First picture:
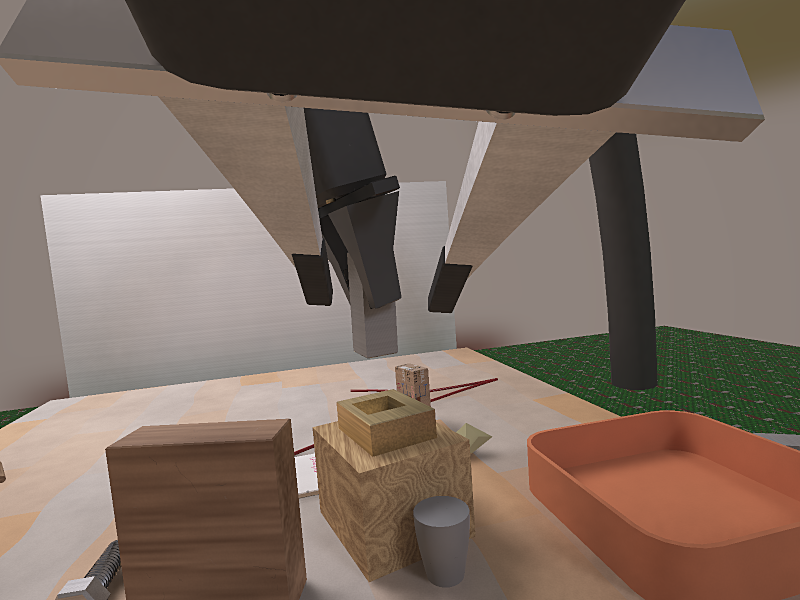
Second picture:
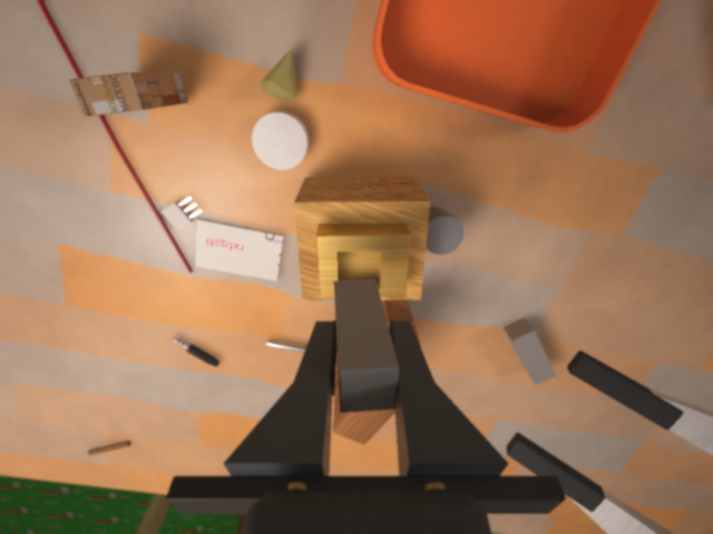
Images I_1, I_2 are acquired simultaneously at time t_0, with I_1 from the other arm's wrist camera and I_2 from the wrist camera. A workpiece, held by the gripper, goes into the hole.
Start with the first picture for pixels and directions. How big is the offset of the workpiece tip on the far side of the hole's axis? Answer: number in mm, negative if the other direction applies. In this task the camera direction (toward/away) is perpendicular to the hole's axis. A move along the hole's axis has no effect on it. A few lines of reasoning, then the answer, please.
The first picture: leading end at (375, 352), hole at (378, 404)
The second picture: leading end at (354, 296), hole at (359, 271)
Let g be the gap along the axis, d the offset away from the first picture's camera, and s the offset to the right in the first picture
s ≈ 0.7 mm
In the first picture it looks 28.5 mm out along the axis: 0.95 g + 0.31 d = 28.5
In the second picture it looks -2.8 mm across the axis (right is positive): -0.89 d + 0.46 s = -2.8
Solving: g = 28.9 mm, d = 3.5 mm
So: 3.5
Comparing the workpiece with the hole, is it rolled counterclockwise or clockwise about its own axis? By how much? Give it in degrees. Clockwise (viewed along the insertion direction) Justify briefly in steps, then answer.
Across its leading end, its midline runs from (361, 355) to (389, 350)
Matched to the hole, that would run from (361, 355) to (389, 350)
So it's rolled about 0°
So: 0 deg
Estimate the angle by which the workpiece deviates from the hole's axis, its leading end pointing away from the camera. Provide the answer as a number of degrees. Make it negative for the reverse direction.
3
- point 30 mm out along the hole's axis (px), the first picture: (374, 351)
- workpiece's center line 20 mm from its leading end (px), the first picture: (373, 317)
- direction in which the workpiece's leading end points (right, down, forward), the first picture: [0.05, 0.99, 0.15]
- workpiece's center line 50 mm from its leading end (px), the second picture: (366, 376)
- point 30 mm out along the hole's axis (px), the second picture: (361, 301)
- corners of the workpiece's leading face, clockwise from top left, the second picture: (335, 281), (374, 279), (373, 311), (336, 313)
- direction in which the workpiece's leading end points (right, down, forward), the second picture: [-0.08, -0.47, 0.88]
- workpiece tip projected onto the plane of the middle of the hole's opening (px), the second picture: (353, 267)
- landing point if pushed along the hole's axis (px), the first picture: (379, 402)
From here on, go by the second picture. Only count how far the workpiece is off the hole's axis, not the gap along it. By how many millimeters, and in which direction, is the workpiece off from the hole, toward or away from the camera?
2.2 mm toward the camera
